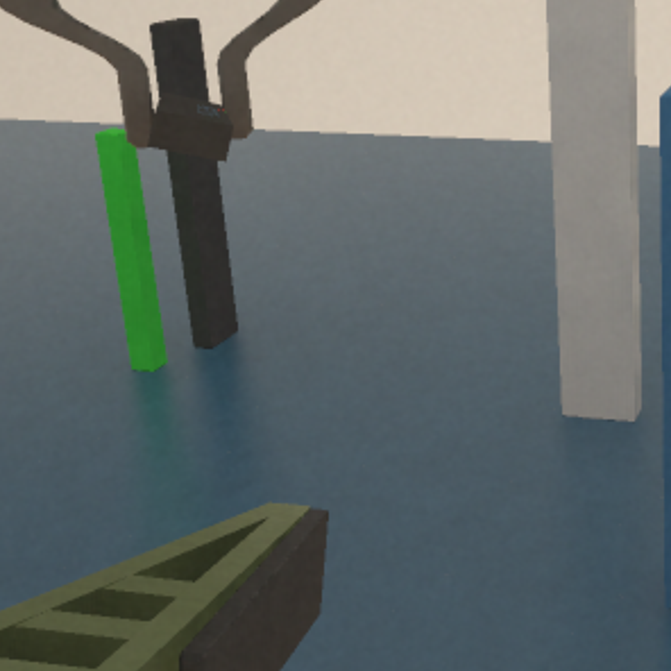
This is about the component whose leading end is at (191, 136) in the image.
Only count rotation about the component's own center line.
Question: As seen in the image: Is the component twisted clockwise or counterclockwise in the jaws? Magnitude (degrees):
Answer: 18.1 degrees clockwise
